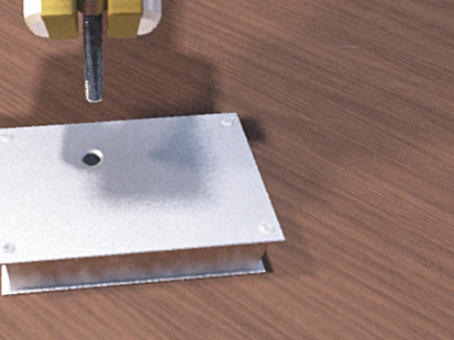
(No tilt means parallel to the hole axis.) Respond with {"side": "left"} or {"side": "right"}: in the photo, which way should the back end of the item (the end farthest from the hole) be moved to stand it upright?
{"side": "right"}
